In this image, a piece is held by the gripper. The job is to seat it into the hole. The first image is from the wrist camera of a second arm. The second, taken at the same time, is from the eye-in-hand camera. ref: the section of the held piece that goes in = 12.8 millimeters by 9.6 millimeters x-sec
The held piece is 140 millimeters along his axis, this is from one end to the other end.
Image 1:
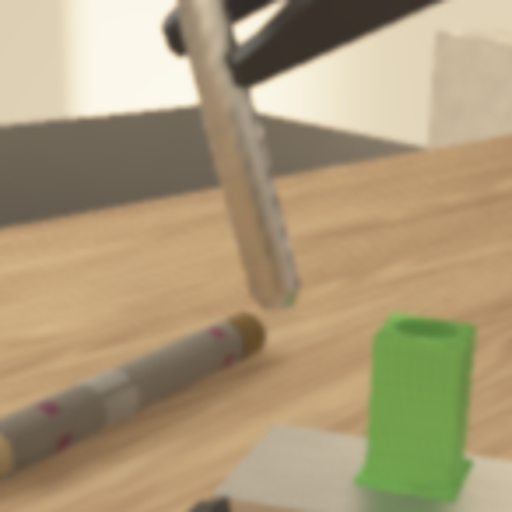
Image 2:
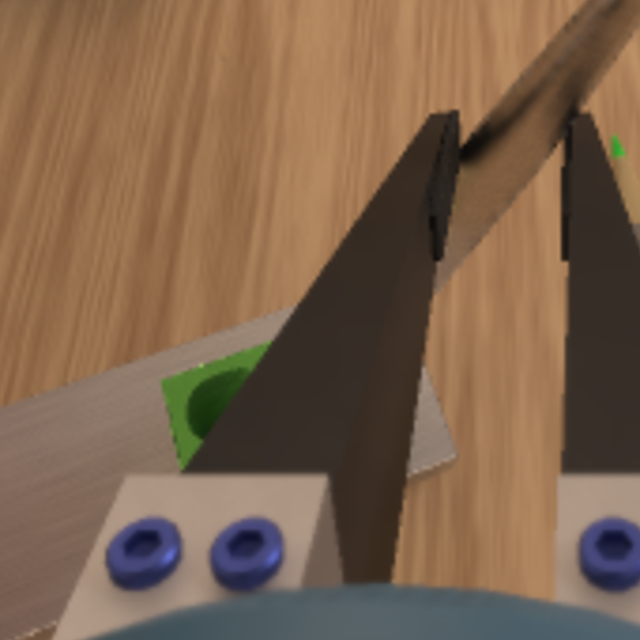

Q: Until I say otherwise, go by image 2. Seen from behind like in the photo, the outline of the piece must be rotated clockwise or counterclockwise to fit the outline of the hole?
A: counterclockwise
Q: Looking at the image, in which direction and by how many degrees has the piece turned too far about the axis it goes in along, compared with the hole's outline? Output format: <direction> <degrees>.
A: clockwise 24
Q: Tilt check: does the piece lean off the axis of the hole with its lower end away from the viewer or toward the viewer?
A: Toward
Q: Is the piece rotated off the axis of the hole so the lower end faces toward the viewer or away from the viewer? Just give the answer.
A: Toward
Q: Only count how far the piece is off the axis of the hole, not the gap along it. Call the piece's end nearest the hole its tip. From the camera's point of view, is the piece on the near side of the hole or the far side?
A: The far side.
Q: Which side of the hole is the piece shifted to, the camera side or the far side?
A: The far side, 15 mm.
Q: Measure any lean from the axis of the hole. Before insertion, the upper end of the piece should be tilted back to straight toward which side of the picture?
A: Left
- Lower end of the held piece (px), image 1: (280, 307)
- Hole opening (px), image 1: (426, 328)
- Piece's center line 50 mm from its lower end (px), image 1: (223, 88)
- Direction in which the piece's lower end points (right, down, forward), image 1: [0.21, 0.94, 0.29]
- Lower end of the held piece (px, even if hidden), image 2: (391, 299)
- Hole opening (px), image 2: (229, 404)
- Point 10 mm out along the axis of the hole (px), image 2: (225, 389)
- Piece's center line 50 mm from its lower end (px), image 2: (491, 169)
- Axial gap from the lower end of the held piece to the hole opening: 3 mm
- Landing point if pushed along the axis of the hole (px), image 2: (390, 303)
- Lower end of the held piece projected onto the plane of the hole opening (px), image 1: (279, 317)
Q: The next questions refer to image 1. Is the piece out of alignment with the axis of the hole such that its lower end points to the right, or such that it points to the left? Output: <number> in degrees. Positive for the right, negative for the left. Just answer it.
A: 17
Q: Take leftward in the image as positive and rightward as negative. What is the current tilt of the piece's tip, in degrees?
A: -17°
